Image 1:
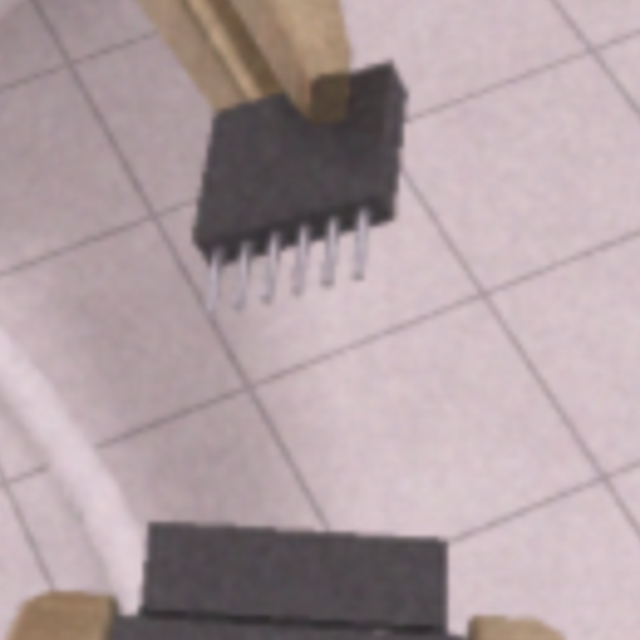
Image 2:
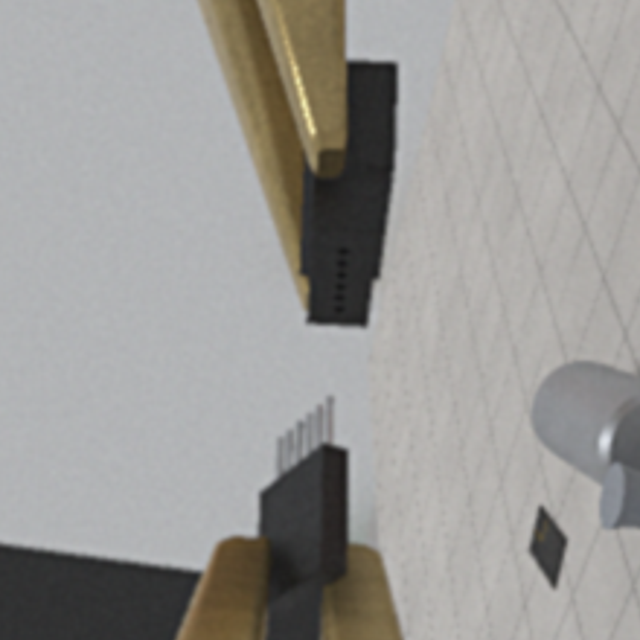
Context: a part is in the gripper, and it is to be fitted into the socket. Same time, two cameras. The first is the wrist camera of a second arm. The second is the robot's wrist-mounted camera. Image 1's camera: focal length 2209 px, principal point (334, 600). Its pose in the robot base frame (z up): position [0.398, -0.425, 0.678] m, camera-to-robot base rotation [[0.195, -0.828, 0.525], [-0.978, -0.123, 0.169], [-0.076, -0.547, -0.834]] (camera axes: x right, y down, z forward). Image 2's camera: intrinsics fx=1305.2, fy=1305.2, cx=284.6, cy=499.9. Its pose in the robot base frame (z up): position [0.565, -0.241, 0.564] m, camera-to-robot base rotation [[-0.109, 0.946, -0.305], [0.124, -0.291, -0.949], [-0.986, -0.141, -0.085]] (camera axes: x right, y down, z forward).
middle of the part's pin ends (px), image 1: (282, 295)
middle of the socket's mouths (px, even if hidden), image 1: (296, 561)
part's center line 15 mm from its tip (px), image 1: (301, 163)
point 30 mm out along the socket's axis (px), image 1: (315, 259)
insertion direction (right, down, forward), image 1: [-0.04, 0.82, -0.57]
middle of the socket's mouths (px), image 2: (341, 282)
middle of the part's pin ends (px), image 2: (304, 418)
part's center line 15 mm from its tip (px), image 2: (301, 531)
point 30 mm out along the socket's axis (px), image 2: (330, 483)
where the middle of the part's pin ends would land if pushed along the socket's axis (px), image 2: (313, 269)
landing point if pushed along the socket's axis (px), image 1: (265, 529)

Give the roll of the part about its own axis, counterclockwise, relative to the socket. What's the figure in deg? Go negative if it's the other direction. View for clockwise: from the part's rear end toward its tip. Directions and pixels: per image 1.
-26.8

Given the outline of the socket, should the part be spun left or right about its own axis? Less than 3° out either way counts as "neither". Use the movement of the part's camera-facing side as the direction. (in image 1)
right

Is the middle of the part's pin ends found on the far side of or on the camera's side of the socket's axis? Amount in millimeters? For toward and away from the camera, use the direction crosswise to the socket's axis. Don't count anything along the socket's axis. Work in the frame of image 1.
3.7 mm to the camera's side

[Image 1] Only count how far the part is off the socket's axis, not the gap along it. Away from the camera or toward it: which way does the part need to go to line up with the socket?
away

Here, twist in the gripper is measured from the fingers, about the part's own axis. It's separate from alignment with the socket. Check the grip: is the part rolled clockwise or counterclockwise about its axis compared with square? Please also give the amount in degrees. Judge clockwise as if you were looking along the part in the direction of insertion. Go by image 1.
26.8° clockwise

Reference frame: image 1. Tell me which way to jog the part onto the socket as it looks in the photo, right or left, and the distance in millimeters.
Right, 2.4 millimeters

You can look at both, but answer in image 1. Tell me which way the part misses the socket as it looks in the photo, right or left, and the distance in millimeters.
Left, 2.4 millimeters

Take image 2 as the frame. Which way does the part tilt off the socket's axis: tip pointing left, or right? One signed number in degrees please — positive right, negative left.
-1.9

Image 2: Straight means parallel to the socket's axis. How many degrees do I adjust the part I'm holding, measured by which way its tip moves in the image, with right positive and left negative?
1.9°

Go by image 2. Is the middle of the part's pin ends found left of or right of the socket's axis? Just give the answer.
left

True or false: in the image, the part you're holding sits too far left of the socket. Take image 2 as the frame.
True
